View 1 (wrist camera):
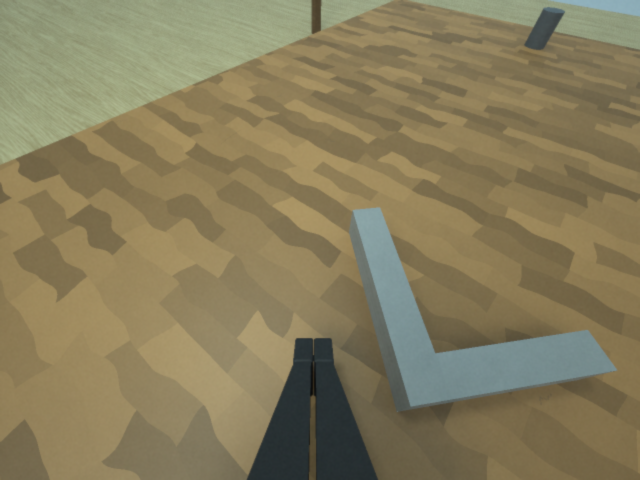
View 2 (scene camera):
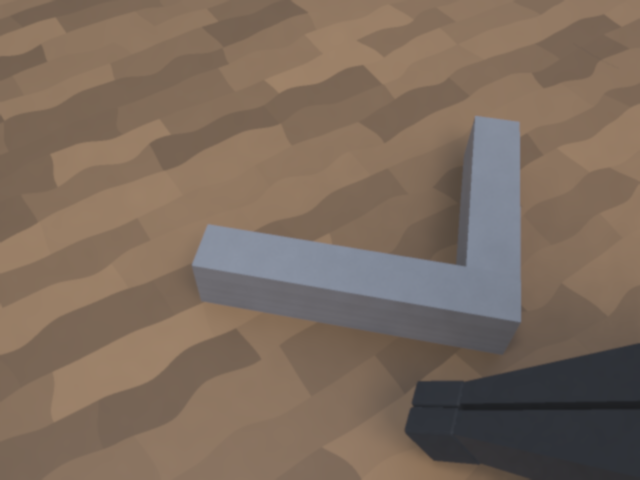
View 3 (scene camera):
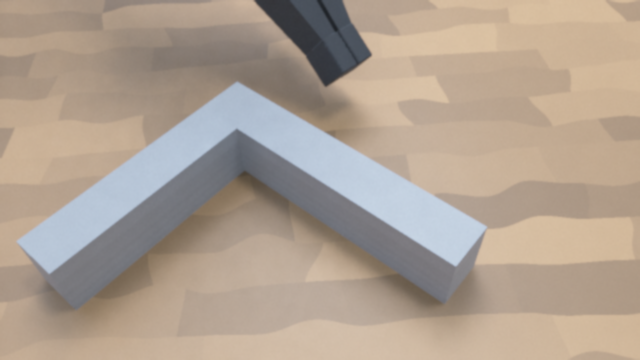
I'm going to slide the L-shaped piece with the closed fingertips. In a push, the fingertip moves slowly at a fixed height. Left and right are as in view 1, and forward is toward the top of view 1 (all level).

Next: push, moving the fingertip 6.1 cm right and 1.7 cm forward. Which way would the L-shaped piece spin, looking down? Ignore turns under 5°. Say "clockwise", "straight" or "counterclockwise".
straight

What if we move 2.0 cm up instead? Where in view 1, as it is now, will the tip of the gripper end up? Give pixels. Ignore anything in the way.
(313, 341)

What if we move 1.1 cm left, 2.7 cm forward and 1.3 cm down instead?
(293, 309)

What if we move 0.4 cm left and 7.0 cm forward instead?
(307, 232)
